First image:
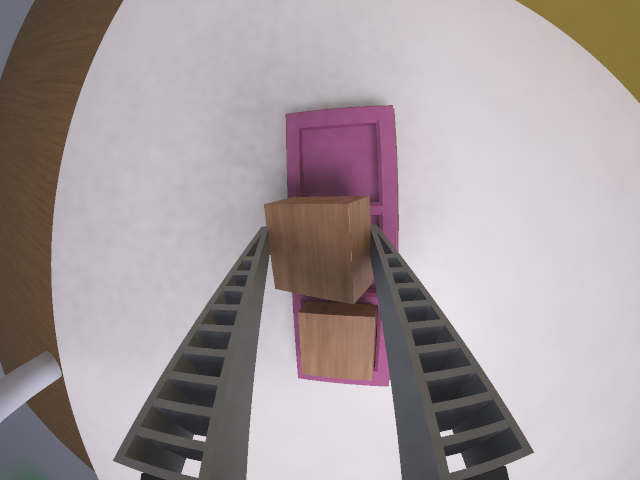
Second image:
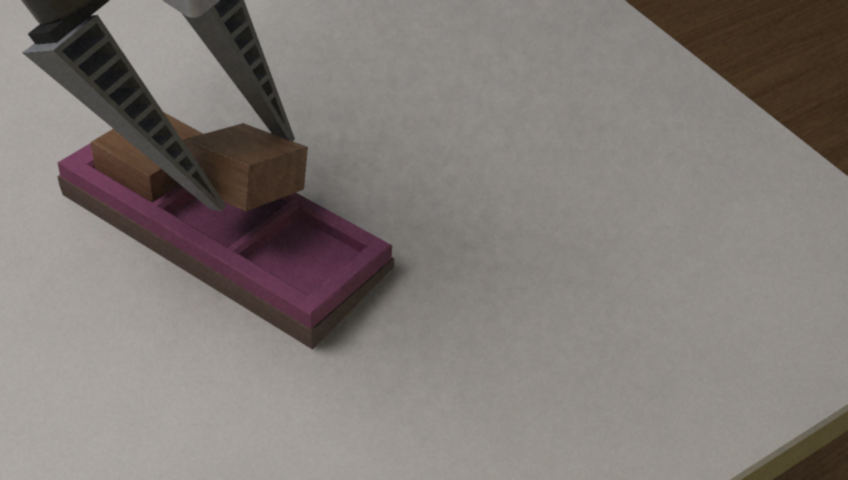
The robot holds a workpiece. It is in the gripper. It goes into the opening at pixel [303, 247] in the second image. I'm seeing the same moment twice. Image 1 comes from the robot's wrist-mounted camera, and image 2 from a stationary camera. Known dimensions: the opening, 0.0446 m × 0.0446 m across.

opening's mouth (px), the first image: (337, 162)
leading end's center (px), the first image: (331, 238)
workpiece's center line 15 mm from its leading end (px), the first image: (315, 247)
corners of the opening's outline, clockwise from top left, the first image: (297, 127), (375, 121), (378, 202), (299, 203)
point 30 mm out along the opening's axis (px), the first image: (325, 154)
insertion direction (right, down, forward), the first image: [0.24, -0.14, 0.96]
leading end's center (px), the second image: (243, 186)
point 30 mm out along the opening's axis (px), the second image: (303, 200)
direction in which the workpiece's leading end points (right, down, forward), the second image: [-0.13, 0.90, 0.40]
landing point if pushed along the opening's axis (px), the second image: (244, 210)
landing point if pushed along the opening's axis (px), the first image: (336, 234)
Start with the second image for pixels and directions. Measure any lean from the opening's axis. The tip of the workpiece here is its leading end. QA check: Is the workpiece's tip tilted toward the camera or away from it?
The tip is tilted 18° toward the camera.
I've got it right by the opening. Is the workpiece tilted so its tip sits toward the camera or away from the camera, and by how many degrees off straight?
Tip toward the camera, 18°
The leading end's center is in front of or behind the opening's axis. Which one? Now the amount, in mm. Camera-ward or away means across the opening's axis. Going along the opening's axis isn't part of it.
28.2 mm behind
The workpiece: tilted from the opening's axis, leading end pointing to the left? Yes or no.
yes
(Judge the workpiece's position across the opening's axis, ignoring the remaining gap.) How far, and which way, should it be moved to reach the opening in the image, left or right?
28.5 mm right
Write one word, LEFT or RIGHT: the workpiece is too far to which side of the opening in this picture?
LEFT
